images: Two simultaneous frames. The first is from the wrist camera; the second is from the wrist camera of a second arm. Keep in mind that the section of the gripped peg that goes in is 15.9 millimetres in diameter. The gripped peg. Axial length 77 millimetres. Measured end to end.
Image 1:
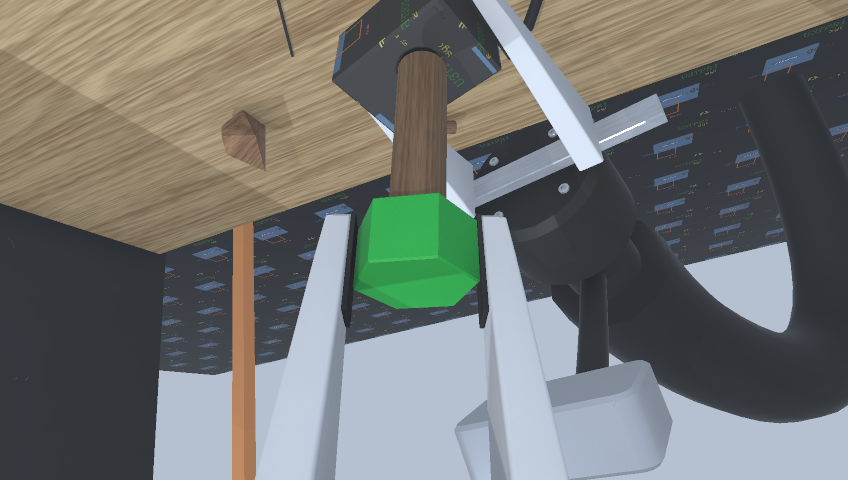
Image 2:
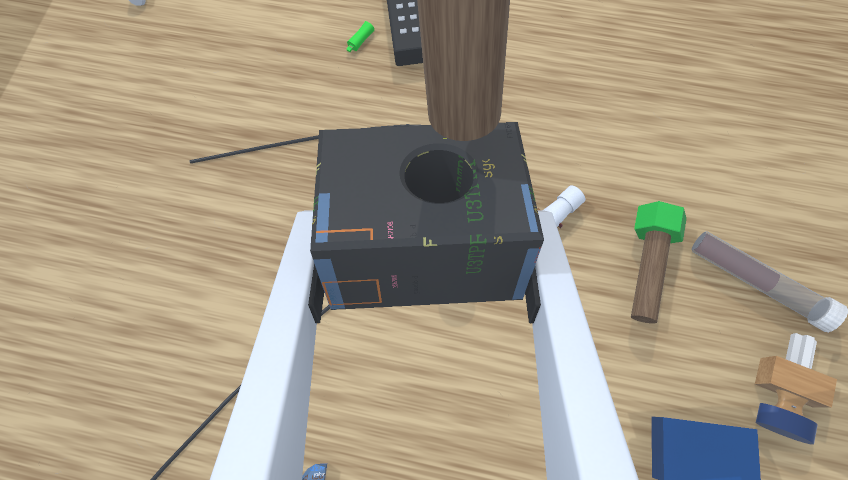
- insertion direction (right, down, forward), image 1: [0.00, -0.81, 0.58]
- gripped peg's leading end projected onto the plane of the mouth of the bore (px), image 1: (422,48)
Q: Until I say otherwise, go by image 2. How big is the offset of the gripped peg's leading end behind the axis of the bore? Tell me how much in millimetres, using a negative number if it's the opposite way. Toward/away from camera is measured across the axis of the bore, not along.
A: 6.8
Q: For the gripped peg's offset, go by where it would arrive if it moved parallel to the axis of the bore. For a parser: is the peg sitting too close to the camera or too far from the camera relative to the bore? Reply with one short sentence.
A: It is too far from the camera.
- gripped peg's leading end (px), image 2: (464,112)
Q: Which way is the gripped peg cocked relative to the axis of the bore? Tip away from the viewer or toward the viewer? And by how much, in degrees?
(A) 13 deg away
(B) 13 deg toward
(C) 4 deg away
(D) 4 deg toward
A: C
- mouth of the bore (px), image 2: (439,172)
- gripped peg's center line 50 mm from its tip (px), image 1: (417,197)
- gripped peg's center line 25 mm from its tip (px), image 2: (463,11)
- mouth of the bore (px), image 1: (421,69)
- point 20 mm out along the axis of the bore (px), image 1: (421,107)
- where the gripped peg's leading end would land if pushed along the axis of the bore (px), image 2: (461,151)
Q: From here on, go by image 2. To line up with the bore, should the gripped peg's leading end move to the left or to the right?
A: left
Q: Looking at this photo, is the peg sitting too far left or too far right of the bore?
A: It's sitting too far right.
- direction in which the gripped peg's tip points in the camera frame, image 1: [0.02, -0.86, 0.50]
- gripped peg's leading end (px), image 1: (422,70)
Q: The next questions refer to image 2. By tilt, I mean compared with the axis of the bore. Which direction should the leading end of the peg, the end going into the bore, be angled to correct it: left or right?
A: left
